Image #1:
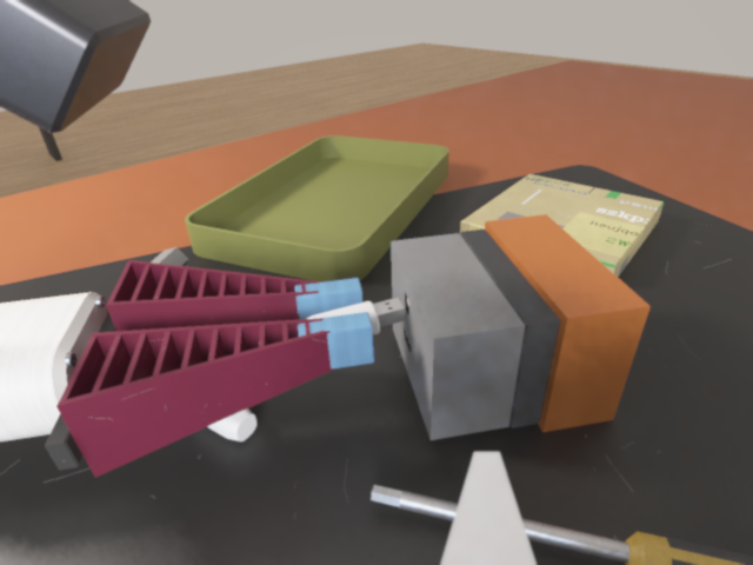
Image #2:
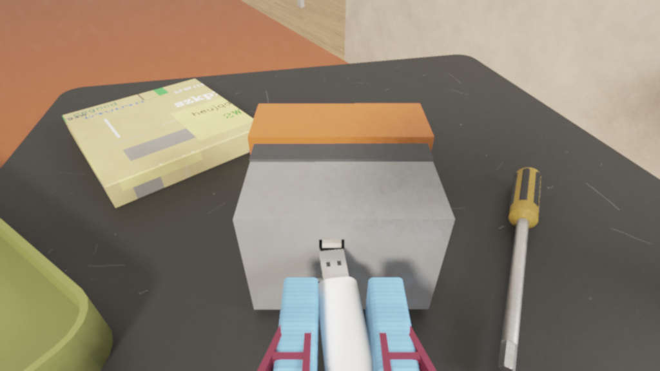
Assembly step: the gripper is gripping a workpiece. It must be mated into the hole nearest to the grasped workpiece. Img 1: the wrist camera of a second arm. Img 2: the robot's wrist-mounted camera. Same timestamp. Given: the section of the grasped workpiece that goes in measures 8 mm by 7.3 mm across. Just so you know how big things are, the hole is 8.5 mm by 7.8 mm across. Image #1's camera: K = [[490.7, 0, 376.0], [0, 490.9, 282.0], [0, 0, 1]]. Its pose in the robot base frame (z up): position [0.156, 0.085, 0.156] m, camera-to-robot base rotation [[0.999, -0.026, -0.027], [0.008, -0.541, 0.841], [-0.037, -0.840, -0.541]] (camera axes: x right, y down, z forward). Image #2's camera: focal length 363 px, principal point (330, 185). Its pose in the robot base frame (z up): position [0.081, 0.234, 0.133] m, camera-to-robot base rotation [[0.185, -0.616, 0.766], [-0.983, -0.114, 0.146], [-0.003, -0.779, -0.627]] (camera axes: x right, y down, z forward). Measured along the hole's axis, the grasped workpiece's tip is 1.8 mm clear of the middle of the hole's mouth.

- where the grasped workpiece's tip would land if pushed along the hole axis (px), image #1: (407, 309)
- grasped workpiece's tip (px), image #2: (331, 256)
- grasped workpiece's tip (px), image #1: (402, 309)
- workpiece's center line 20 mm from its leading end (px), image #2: (340, 310)
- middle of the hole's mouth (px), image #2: (331, 247)
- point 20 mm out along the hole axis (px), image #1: (358, 311)
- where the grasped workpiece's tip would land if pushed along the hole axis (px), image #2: (331, 252)
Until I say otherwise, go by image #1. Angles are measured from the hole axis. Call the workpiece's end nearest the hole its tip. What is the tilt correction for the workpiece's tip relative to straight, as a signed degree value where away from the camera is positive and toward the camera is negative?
-4°
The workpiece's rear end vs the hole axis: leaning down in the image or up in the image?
down
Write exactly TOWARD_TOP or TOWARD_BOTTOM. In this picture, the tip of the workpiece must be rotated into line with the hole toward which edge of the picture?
TOWARD_BOTTOM
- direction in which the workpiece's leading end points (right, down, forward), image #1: [0.95, -0.24, 0.20]
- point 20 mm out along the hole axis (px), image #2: (332, 298)
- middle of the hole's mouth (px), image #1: (407, 304)
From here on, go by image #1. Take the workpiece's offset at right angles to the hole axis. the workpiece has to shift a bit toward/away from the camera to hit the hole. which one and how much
toward, 1.5 mm
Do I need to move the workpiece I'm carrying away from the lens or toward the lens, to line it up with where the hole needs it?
I need to move it toward the lens.
